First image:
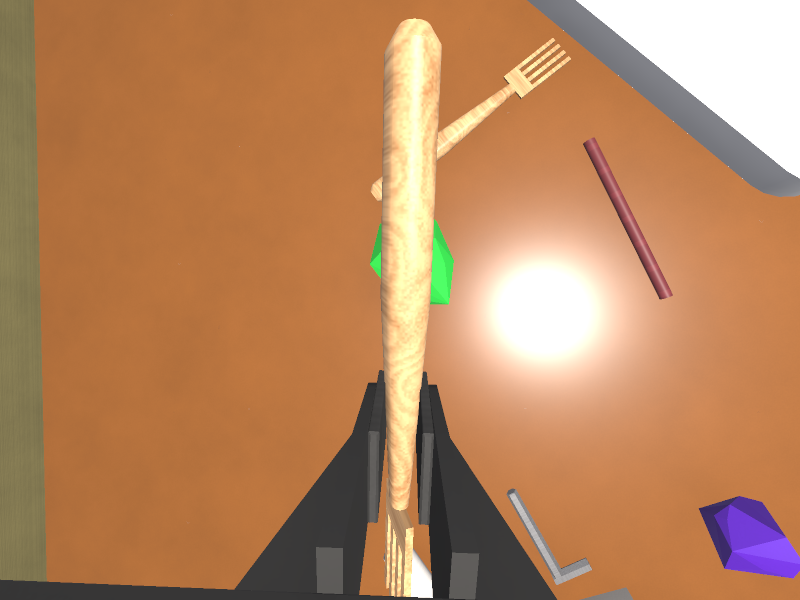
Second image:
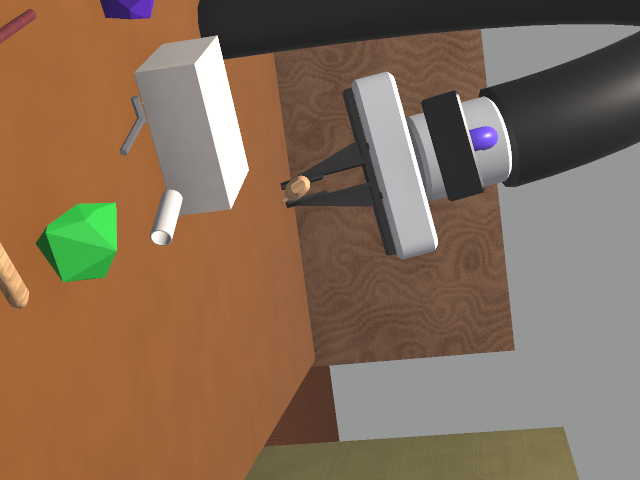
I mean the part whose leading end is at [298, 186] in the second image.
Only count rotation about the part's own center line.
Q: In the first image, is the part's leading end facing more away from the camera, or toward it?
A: away
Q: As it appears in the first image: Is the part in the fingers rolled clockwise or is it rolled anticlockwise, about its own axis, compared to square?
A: clockwise
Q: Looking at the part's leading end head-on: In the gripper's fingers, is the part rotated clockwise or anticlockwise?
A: anticlockwise
